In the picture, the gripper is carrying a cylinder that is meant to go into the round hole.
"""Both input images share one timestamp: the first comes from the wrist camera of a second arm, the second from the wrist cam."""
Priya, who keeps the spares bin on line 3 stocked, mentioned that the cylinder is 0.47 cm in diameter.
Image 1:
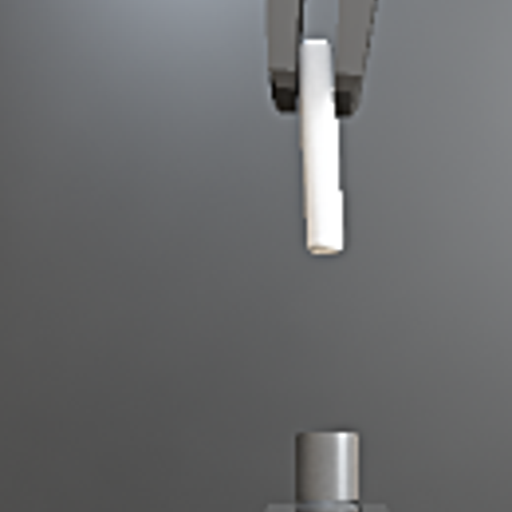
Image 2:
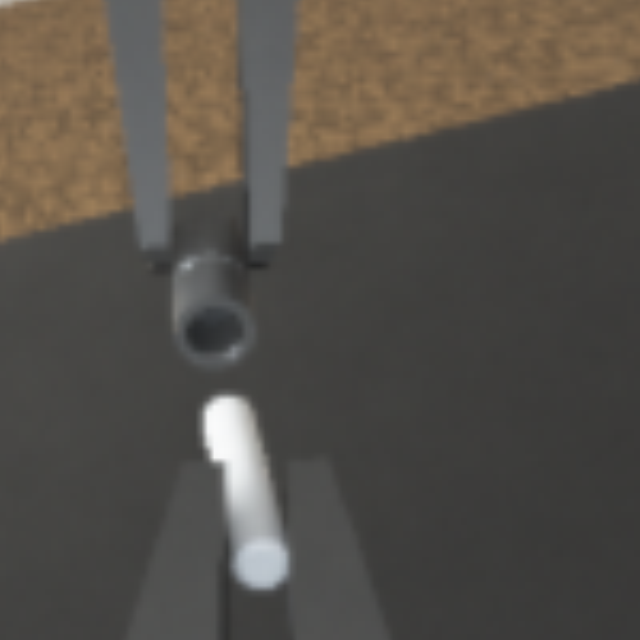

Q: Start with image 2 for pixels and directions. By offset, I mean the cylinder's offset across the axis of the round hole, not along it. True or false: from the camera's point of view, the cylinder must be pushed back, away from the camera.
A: True
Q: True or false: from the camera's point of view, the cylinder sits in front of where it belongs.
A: True
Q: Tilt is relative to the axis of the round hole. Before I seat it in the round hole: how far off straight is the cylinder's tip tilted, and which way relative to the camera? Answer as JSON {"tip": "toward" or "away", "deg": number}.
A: {"tip": "away", "deg": 4}
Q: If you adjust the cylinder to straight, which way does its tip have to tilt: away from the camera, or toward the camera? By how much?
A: Toward the camera, 4 degrees
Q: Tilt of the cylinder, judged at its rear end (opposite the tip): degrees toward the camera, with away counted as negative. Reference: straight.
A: 4°
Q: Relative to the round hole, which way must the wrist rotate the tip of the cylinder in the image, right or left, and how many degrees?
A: Right, 4 degrees
